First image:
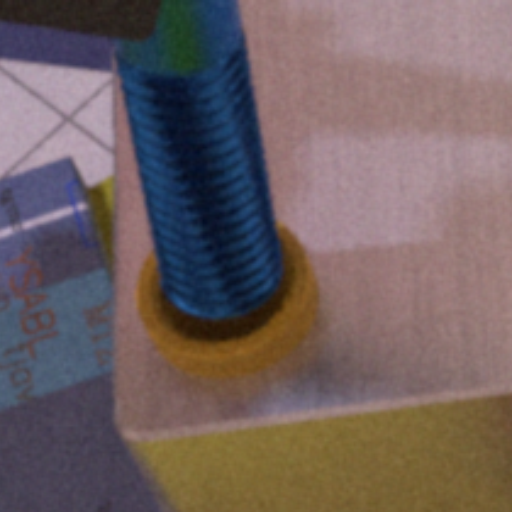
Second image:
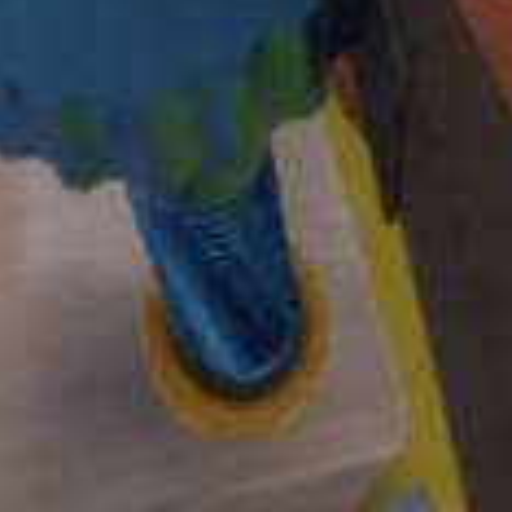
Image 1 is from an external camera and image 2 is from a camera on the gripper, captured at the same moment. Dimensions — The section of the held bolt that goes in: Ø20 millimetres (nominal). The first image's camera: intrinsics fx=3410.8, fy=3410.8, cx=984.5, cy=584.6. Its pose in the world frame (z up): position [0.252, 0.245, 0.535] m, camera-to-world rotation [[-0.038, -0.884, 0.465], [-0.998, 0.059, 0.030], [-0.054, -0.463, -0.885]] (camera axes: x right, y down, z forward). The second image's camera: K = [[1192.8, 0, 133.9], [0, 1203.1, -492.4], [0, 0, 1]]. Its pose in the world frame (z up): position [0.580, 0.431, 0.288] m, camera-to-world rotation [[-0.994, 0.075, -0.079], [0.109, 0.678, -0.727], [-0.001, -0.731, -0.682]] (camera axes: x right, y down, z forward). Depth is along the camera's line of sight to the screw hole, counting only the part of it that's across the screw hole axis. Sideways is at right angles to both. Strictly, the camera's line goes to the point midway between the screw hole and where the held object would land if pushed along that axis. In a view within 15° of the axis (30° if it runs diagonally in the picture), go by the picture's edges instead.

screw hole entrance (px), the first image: (222, 281)
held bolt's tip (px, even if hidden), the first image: (222, 276)
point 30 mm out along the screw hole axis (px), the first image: (173, 177)
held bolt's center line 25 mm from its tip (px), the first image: (203, 171)
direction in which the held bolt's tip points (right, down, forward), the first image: [-0.06, 0.59, 0.81]
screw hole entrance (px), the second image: (235, 315)
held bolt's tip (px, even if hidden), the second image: (235, 308)
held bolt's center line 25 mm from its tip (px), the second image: (217, 238)
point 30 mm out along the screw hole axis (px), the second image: (247, 255)
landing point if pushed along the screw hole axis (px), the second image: (234, 312)
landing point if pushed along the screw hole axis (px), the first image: (225, 282)

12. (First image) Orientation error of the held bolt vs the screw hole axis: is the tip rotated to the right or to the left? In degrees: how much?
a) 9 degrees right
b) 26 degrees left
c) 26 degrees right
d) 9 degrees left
d

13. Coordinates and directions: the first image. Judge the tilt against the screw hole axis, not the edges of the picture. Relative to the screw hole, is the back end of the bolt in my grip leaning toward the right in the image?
Yes

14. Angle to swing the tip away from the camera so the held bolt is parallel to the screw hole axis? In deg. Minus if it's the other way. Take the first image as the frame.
5

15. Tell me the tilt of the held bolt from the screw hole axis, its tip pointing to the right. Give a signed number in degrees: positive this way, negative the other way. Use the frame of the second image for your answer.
9

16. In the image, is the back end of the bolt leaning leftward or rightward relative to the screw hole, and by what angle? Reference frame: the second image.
Leftward, 9°

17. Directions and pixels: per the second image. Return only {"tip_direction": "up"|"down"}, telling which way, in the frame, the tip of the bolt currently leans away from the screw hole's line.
{"tip_direction": "down"}
